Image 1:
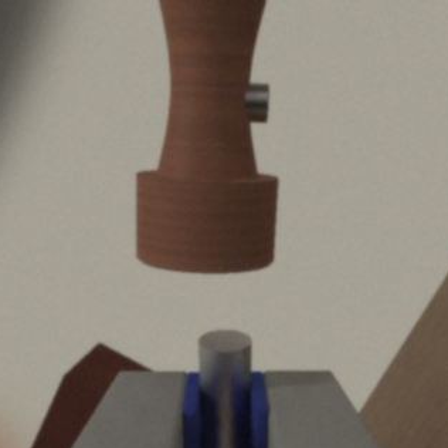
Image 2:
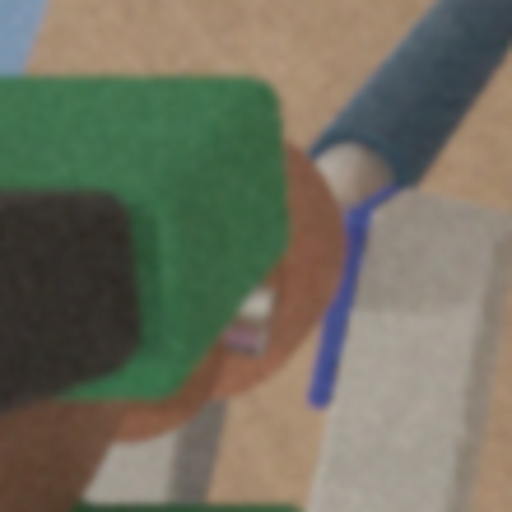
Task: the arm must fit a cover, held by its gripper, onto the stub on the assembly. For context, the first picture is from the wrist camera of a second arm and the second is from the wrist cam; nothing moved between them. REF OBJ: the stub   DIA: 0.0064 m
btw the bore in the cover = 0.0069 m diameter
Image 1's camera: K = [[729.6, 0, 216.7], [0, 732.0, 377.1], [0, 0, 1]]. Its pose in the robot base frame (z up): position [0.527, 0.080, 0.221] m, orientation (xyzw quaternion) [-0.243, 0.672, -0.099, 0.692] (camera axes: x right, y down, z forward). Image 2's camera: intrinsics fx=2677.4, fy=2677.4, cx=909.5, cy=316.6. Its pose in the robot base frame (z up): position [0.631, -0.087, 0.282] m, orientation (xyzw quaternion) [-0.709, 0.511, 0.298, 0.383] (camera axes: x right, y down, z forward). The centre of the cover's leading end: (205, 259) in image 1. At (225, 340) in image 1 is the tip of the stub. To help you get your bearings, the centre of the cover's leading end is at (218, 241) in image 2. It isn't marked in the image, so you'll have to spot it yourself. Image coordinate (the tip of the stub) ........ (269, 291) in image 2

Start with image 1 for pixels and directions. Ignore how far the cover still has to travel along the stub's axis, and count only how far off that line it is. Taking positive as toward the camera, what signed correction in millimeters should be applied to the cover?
+6 mm
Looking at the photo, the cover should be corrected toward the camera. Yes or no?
Yes
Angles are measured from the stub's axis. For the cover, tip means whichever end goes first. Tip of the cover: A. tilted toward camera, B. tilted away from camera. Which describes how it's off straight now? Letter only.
A
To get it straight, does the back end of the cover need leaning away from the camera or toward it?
Toward the camera
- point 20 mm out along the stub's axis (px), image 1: (224, 171)
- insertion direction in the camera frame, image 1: [0.01, 0.89, 0.46]
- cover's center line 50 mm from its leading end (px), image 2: (12, 436)
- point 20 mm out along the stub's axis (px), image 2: (192, 391)
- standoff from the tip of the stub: 8 mm
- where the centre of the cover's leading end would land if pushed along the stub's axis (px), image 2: (249, 206)
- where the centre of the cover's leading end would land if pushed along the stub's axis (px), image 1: (206, 321)
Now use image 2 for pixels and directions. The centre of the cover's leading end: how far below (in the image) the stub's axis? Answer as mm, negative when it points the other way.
-6
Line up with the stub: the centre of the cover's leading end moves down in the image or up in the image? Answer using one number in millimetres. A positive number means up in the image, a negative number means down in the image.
-6
